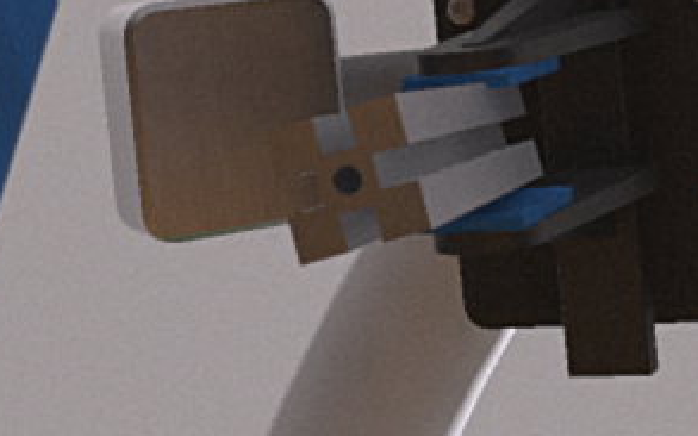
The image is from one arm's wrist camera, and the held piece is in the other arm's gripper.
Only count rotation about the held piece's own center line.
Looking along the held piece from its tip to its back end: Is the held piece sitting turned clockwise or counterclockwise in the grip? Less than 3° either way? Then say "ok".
counterclockwise
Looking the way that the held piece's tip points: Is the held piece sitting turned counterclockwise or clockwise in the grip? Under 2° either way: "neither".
clockwise
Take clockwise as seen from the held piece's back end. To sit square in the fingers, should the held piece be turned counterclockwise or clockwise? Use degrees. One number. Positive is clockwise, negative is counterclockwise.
-11
